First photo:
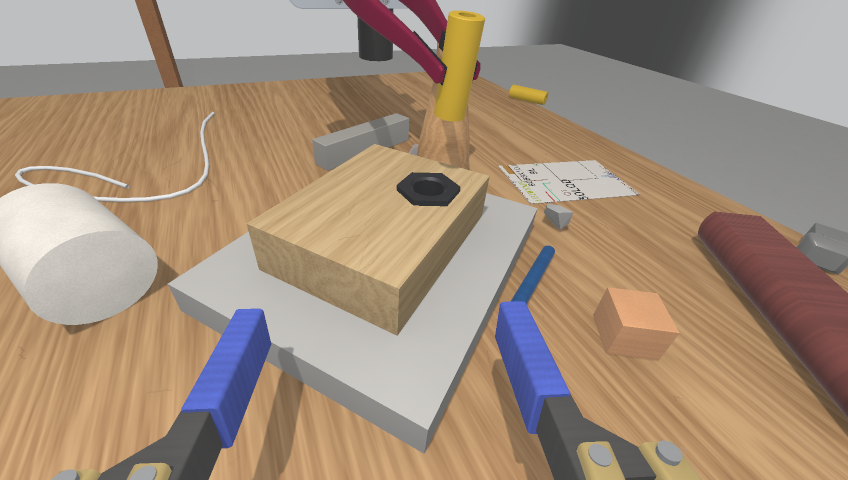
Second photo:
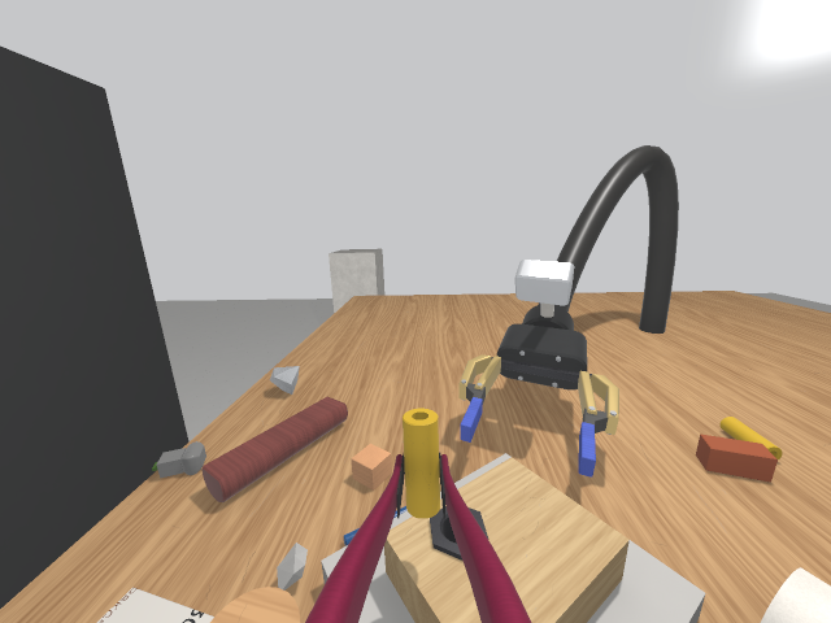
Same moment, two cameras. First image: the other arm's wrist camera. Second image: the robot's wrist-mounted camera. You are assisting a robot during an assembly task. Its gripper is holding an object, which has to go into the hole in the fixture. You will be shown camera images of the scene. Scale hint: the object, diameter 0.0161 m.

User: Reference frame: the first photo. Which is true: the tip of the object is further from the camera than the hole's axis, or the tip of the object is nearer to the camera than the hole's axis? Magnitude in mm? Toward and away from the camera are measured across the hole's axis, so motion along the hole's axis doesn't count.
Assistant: 22.8 mm further

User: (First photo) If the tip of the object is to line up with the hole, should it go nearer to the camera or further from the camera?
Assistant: Nearer

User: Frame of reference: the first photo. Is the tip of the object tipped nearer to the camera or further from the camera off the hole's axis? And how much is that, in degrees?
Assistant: 5° further

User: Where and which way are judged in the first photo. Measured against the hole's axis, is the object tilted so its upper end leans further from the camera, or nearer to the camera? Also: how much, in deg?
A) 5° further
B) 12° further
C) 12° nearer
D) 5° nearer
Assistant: D

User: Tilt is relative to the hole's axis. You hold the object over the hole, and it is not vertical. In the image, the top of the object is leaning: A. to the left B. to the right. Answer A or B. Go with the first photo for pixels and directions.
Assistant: B

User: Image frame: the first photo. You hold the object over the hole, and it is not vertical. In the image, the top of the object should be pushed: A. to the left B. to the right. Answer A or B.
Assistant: A
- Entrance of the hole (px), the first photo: [428, 185]
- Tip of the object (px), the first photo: [449, 114]
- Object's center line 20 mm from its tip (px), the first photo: [456, 74]
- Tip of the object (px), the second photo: [423, 505]
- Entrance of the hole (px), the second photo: [457, 526]
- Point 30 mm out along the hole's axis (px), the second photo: [458, 480]
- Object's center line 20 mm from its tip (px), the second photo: [422, 467]
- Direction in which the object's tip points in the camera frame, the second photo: [0.04, 0.99, 0.16]
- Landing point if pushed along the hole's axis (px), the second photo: [424, 554]
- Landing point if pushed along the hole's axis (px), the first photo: [443, 167]
